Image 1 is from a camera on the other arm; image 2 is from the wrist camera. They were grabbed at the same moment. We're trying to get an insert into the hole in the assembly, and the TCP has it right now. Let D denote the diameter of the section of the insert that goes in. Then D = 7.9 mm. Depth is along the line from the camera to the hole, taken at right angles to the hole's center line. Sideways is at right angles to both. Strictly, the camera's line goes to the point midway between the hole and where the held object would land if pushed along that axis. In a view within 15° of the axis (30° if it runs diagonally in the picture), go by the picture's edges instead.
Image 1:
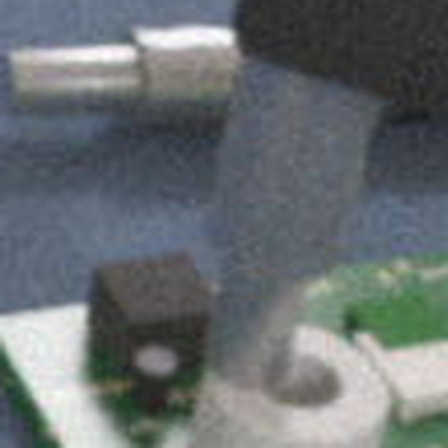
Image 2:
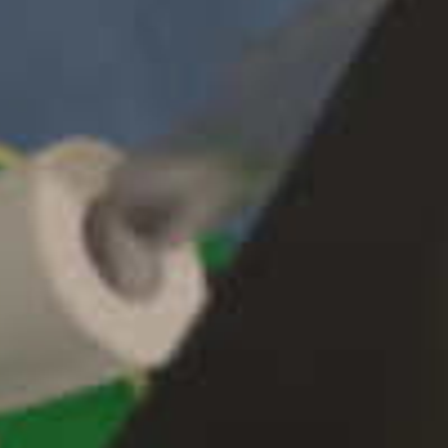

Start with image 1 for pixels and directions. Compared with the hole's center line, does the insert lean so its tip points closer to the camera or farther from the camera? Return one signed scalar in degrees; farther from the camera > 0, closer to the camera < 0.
6

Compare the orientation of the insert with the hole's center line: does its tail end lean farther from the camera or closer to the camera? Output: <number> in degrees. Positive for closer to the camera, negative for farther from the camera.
6

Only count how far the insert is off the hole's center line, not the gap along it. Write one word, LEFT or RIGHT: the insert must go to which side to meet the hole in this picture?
RIGHT

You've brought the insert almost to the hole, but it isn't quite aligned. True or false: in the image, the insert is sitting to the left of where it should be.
True

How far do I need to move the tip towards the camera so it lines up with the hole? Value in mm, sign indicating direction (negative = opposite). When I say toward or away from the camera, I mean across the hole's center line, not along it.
0.1
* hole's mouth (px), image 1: (298, 379)
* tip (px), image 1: (246, 361)
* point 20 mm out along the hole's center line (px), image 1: (342, 200)
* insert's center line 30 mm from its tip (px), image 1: (303, 105)
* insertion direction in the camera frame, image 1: [-0.15, 0.85, 0.51]
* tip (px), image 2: (148, 203)
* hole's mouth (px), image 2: (123, 248)
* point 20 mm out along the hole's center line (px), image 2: (347, 155)
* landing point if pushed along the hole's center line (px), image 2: (143, 205)
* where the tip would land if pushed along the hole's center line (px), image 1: (245, 365)

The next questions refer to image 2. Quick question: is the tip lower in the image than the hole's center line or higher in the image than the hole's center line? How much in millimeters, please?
higher, 2.3 mm

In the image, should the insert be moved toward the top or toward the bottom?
Bottom
